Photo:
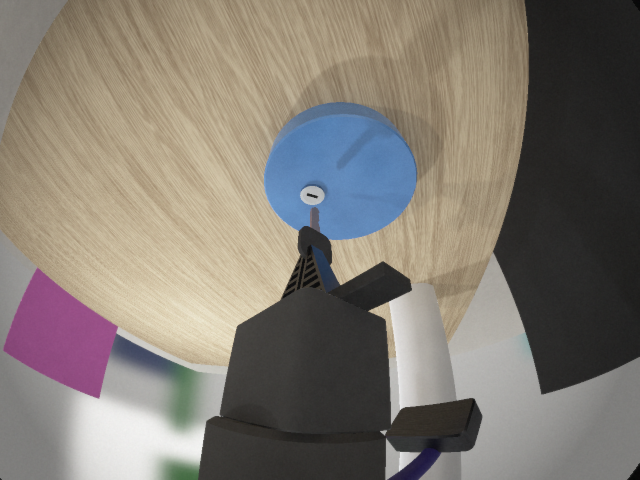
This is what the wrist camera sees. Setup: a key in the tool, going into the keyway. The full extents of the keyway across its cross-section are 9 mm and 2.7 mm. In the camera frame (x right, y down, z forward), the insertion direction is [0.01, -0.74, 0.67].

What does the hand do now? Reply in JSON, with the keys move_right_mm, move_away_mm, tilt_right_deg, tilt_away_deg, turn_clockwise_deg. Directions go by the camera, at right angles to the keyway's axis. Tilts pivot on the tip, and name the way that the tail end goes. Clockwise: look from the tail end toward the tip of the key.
{"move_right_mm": -2.6, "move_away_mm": 0.8, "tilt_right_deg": 0, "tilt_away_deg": 0, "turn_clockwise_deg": -19}
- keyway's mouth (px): (312, 195)
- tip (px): (315, 208)
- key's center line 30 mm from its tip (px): (315, 239)
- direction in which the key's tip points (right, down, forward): [0.01, -0.74, 0.67]
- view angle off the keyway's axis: 39°
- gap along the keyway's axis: 15.7 mm
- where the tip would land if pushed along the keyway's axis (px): (315, 195)
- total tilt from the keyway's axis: 0°
